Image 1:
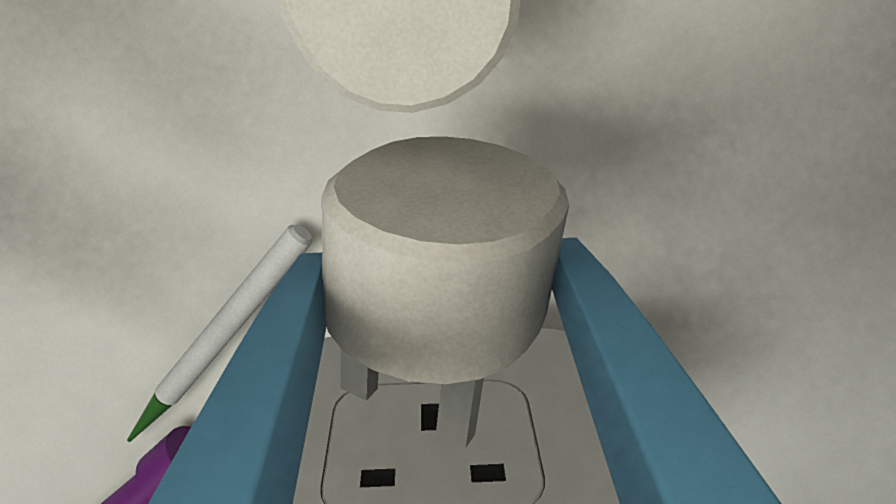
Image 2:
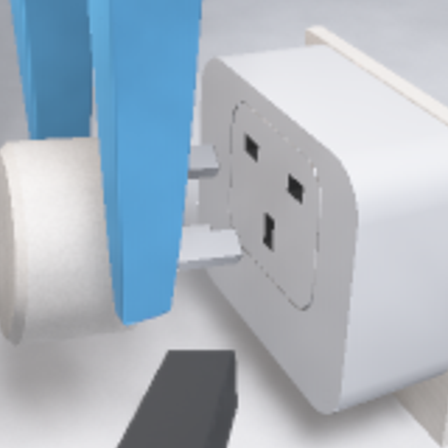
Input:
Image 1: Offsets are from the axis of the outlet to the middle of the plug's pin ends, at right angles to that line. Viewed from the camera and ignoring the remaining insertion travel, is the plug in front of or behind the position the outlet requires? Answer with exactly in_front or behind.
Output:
behind
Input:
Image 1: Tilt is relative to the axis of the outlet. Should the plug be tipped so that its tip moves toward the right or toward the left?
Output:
Its tip should move toward the right.
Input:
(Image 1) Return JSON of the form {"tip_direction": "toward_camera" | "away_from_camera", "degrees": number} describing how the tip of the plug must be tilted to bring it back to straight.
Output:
{"tip_direction": "toward_camera", "degrees": 3.9}
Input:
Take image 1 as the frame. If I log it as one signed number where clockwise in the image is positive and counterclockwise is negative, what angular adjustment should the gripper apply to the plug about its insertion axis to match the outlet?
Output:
-30.8°
